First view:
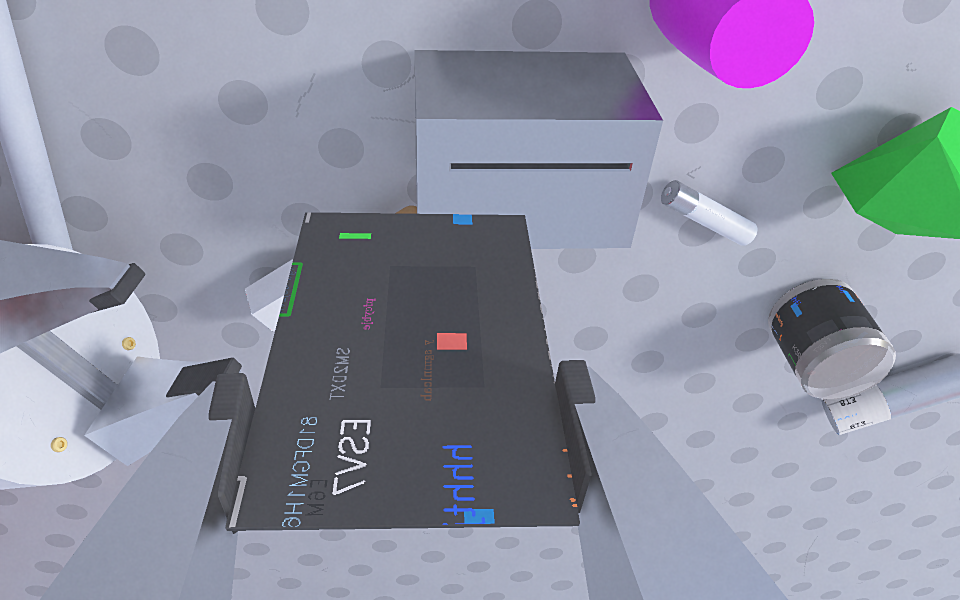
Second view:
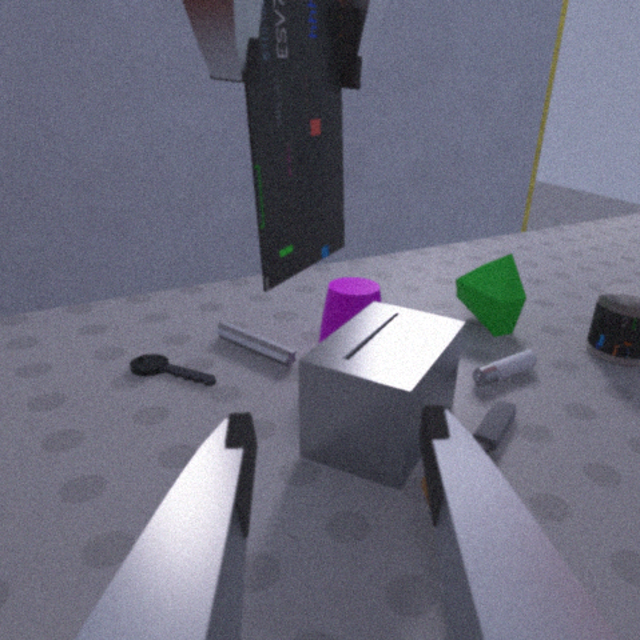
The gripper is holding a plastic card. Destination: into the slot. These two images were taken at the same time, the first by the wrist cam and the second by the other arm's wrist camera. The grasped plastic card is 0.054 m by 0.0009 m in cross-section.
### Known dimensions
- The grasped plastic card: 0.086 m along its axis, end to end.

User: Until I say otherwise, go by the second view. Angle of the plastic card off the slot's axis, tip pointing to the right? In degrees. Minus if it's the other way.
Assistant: +3
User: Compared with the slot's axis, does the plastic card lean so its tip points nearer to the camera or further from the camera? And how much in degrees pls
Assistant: 1° further
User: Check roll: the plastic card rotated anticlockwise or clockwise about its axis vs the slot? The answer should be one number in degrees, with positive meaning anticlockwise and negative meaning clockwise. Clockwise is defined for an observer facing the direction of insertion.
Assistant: 0
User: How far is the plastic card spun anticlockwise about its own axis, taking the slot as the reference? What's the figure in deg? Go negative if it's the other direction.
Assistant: 0
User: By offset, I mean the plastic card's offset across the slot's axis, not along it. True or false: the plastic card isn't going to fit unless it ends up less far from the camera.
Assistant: False
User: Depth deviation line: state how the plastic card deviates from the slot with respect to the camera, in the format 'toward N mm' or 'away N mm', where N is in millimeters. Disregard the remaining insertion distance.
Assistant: toward 29.6 mm
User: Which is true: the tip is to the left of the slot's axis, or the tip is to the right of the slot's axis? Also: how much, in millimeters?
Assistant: 26.6 mm left
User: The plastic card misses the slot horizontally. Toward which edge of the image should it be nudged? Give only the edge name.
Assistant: right
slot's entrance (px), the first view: [541, 167]
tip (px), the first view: [416, 214]
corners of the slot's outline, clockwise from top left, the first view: [452, 164], [629, 164], [628, 169], [452, 170]
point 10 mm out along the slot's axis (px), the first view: [546, 185]
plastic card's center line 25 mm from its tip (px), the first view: [413, 278]
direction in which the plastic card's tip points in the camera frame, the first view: [-0.04, -0.66, 0.75]
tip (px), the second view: [308, 267]
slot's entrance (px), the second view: [374, 333]
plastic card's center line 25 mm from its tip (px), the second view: [305, 195]
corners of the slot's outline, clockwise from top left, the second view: [344, 357], [396, 312], [399, 313], [348, 358]
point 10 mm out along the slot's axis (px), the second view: [375, 312]
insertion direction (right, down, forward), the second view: [-0.07, 0.88, 0.47]
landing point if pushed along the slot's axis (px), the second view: [308, 363]
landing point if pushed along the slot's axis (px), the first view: [414, 135]
